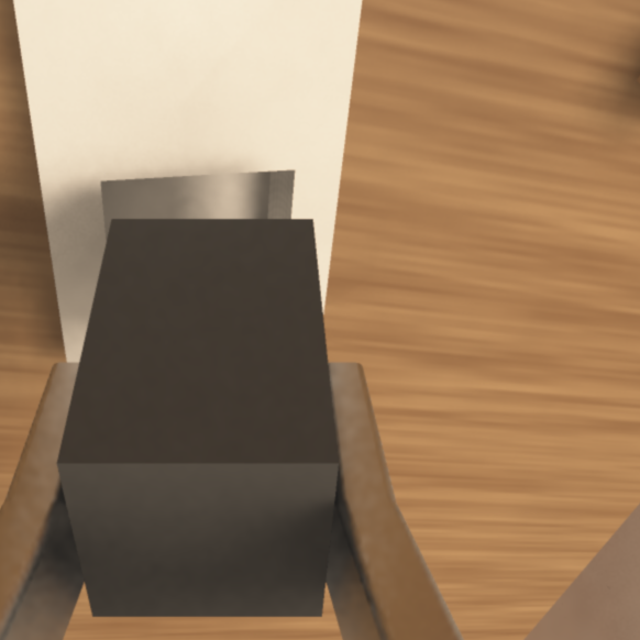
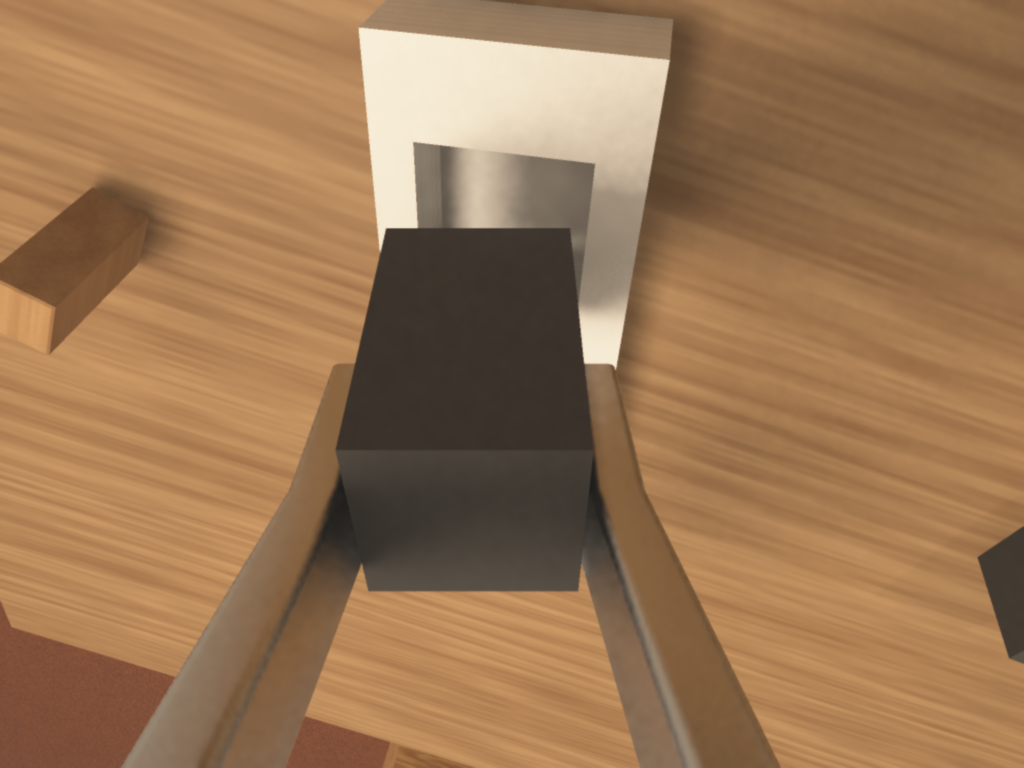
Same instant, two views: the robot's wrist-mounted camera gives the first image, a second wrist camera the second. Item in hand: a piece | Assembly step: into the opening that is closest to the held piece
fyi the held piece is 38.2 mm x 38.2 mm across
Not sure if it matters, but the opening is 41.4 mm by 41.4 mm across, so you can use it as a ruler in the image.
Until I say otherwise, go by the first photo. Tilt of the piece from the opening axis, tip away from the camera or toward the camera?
away

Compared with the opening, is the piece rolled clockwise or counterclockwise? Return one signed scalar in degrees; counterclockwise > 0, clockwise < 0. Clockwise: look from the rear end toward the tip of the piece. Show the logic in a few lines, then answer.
Across its tip, its midline runs from (122, 299) to (308, 299)
Matched to the opening, that would run from (121, 296) to (308, 302)
So it's rolled about 2° counterclockwise
Final answer: +2

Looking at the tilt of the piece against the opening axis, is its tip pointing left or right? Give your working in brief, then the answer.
Tip at (215, 299)
50 mm back along its center line: (205, 487)
If it were straight, that would be at (262, 484)
The difference has a component of 55.1 px left
At about 6.18 px/mm, that's 55.1 / 6.18 = 8.9 mm
Its rear end leans asin(8.9 / 50) = 10° that way, so its tip points right
Final answer: right

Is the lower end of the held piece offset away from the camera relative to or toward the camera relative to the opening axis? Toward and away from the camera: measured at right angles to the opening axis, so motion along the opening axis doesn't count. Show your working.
The first photo: tip at (215, 299), opening at (199, 257)
The second photo: tip at (480, 302), opening at (500, 233)
Let g be the gap along the axis, d the offset away from the first photo's camera, and s the offset to the right in the first photo
s ≈ 1.0 mm
In the first photo it looks 9.1 mm out along the axis: 0.57 g + 0.82 d = 9.1
In the second photo it looks 15.9 mm out along the axis: 0.55 g - 0.74 d + 0.39 s = 15.9
Solving: g = 22.3 mm, d = -4.4 mm
Final answer: toward
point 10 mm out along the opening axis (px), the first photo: (206, 283)
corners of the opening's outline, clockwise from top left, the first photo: (100, 180), (295, 169), (282, 320), (114, 335)
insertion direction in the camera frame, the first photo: [-0.18, -0.67, 0.72]
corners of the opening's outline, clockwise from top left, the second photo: (412, 141), (595, 163), (577, 313), (421, 291)
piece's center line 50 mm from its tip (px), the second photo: (472, 473)
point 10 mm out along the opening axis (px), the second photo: (492, 255)
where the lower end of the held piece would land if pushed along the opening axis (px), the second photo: (499, 249)
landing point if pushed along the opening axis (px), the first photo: (200, 240)
